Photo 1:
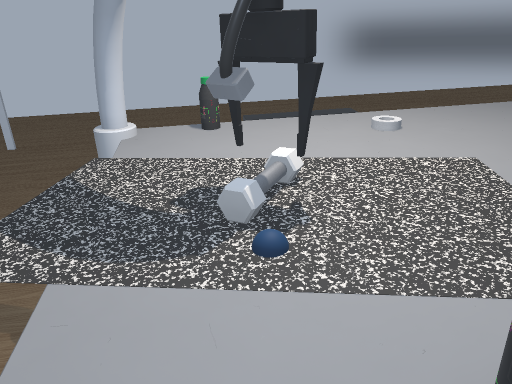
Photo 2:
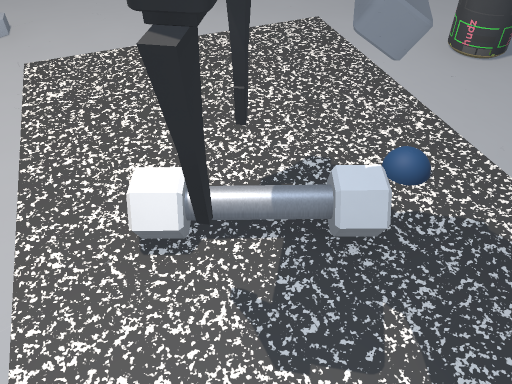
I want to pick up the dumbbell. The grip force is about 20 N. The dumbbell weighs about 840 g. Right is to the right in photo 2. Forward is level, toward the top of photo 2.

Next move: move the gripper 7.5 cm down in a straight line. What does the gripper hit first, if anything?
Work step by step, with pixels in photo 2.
Path of the gripper's tip: (225, 165) to (231, 242)
Height above the table: 5.8 cm to -1.7 cm
After 5.9 cm, a finger hits the table at (218, 281).
Answer: The table
